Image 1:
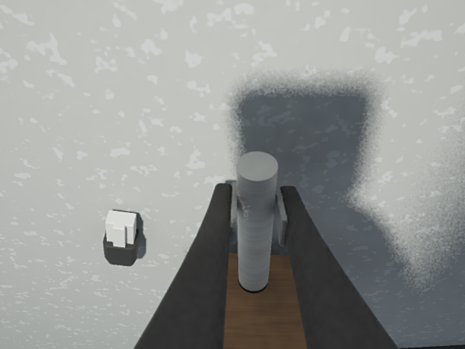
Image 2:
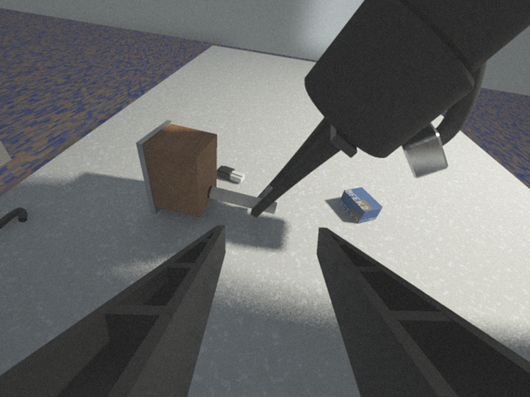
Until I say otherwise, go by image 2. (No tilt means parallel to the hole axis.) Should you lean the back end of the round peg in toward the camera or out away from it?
toward

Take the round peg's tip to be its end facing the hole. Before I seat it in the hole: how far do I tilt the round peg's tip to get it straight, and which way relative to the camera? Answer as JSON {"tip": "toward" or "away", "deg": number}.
{"tip": "away", "deg": 3}
